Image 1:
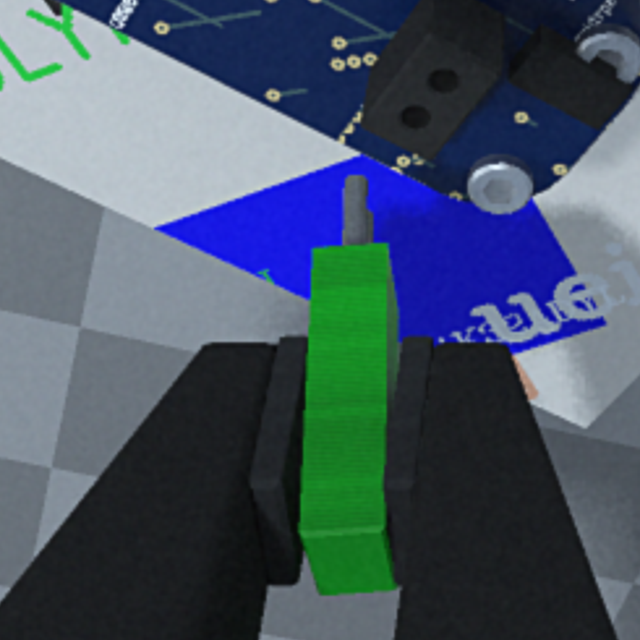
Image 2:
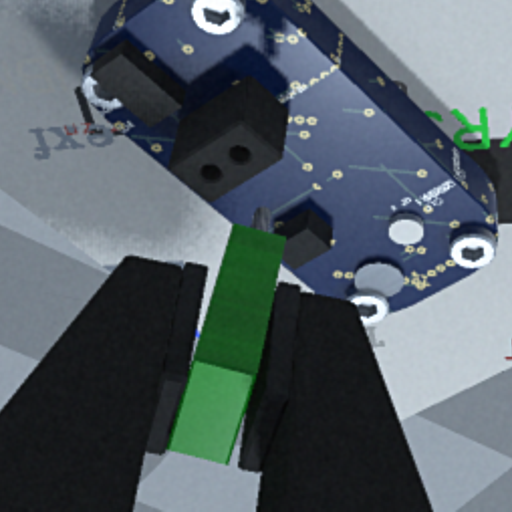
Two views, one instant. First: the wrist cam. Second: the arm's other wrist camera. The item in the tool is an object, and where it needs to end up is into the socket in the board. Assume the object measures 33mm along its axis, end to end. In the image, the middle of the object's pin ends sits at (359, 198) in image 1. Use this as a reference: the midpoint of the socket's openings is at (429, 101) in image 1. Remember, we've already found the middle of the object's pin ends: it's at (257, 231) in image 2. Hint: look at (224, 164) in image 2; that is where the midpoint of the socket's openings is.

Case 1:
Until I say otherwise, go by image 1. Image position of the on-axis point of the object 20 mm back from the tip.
(354, 404)

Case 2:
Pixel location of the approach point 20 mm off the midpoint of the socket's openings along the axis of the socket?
(410, 246)

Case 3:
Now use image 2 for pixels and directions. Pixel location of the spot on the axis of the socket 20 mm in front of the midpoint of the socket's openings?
(199, 283)

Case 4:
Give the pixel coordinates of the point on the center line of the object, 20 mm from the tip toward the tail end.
(232, 330)

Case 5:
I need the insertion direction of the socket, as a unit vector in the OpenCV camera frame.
[0.02, -0.58, 0.81]

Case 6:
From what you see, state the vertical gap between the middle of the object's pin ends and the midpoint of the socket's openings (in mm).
11.8

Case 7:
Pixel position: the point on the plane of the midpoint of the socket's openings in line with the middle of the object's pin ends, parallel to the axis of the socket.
(268, 164)

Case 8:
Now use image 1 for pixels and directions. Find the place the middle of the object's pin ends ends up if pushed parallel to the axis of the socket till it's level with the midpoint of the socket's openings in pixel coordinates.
(373, 116)

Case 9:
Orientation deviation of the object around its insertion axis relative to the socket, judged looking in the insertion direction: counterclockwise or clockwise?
counterclockwise

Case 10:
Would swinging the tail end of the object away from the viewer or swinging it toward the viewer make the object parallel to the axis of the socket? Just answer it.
toward

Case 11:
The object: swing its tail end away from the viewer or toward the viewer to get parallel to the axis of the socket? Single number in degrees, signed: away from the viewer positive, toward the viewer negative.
-13.2

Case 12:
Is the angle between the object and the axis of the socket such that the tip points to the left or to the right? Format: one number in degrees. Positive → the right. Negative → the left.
-6.7

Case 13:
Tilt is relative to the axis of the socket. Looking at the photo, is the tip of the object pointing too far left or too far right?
It's pointing too far left.

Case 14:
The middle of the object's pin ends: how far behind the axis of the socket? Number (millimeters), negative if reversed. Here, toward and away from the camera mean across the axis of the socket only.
2.7

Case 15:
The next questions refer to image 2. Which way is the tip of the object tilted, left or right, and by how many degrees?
Right, 3.0 degrees

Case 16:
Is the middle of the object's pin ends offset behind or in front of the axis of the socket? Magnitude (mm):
1.3 mm in front

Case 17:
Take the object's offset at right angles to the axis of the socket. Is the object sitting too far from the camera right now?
No
